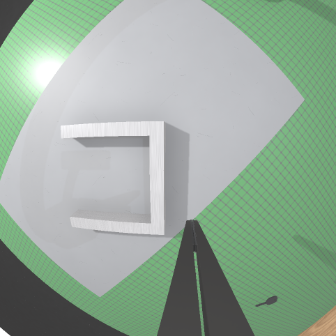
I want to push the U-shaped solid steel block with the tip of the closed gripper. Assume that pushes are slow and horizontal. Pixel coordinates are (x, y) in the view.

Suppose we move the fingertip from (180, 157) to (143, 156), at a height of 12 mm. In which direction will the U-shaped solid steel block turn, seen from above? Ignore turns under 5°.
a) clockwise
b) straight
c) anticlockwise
c

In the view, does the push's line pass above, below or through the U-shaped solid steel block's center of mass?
Above it

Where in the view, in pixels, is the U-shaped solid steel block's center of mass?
(125, 178)

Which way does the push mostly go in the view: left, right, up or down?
left
